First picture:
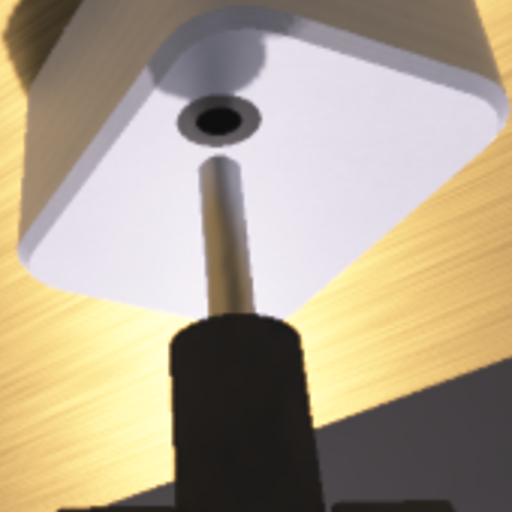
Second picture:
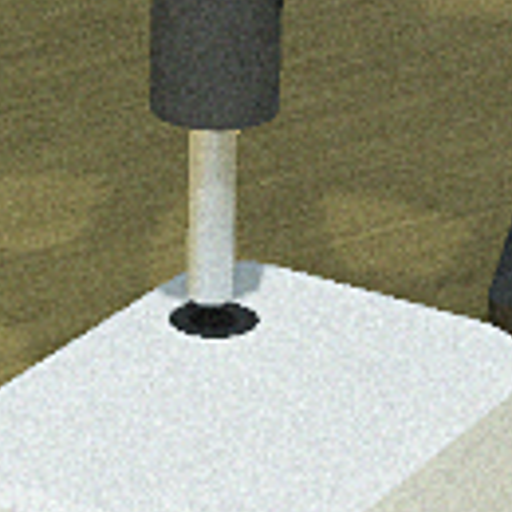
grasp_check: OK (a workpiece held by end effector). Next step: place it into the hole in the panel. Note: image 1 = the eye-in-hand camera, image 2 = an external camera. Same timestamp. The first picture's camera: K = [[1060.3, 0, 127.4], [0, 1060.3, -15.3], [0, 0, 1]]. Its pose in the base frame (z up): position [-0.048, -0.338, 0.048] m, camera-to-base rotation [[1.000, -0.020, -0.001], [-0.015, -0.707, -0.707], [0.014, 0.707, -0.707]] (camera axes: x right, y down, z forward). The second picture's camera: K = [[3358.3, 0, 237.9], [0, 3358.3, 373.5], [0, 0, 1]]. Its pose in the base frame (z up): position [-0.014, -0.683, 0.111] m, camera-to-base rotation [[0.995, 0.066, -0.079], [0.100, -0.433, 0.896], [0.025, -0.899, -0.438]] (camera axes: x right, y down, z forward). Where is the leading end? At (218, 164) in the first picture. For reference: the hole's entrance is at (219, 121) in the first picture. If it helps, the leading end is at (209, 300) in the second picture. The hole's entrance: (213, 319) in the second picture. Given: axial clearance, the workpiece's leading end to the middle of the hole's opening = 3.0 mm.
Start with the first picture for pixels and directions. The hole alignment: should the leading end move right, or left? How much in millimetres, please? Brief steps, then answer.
Leading end at (218, 164), hole at (219, 121)
Gap along the axis ≈ 3.0 mm
Pushed straight in, it lands at (216, 138)
Its miss has a component of 4.2 px left
Scale that way ≈ 10.54 px/mm
Offset = 4.2 / 10.54 = 0.4 mm
So: 0.4 mm right

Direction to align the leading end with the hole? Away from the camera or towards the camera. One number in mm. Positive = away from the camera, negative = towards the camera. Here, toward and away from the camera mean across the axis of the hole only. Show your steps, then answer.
The first picture: leading end at (218, 164), hole at (219, 121)
The second picture: leading end at (209, 300), hole at (213, 319)
Let g be the gap along the axis, d the offset away from the first picture's camera, and s the offset to the right in the first picture
s ≈ -0.4 mm
In the first picture it looks 4.0 mm out along the axis: 0.79 g + 0.61 d = 4.0
In the second picture it looks 1.6 mm out along the axis: 0.91 g - 0.42 d = 1.6
Solving: g = 3.0 mm, d = 2.7 mm
So: -2.7
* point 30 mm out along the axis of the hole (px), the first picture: (249, 443)
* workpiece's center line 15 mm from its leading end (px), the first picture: (231, 311)
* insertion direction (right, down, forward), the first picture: [-0.01, -0.71, 0.71]
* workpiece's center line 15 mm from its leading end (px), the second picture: (213, 139)
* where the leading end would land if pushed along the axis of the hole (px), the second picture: (208, 331)
